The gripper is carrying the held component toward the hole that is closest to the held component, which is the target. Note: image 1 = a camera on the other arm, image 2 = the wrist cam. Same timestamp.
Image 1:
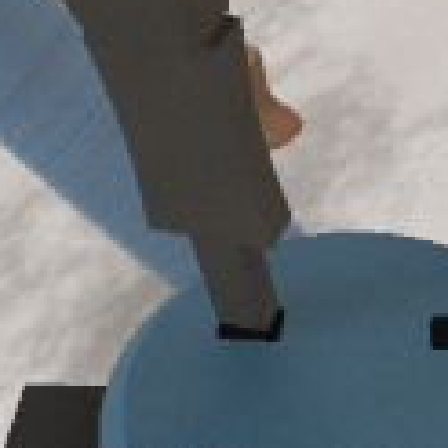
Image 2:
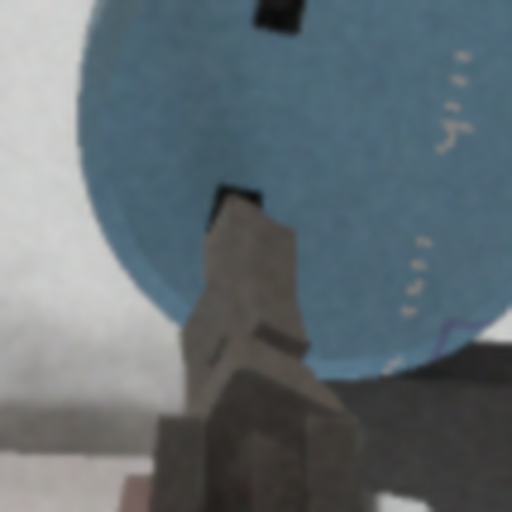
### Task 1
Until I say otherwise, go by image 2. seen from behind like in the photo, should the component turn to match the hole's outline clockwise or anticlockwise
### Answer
anticlockwise

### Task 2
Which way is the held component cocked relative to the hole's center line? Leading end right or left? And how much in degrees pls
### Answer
right, 2.5°

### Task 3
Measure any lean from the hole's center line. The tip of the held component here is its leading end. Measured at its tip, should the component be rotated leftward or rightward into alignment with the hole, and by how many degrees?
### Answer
Leftward, 2.5°

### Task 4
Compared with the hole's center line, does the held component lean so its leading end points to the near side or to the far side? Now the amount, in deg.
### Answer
near side, 6.8°

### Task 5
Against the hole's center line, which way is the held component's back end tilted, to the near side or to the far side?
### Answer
far side
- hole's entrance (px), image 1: (250, 323)
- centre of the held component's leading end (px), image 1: (248, 314)
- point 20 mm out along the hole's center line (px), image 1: (227, 141)
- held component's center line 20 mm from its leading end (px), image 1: (191, 131)
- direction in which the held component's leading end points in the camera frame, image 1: [0.12, 0.74, 0.66]
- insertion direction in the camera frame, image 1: [-0.01, 0.74, 0.67]
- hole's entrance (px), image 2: (233, 221)
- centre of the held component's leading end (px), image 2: (233, 226)
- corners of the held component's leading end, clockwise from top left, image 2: (230, 192), (265, 209), (236, 259), (202, 242)
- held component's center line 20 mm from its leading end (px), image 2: (240, 339)
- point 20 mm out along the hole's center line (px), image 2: (247, 299)
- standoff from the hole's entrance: 1 mm
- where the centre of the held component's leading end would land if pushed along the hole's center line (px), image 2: (233, 222)
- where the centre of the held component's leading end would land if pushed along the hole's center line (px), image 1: (249, 322)

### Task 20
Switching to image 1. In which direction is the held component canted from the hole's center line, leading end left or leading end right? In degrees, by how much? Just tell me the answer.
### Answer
right, 7.1°

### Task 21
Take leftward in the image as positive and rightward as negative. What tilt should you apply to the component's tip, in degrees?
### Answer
7.1°
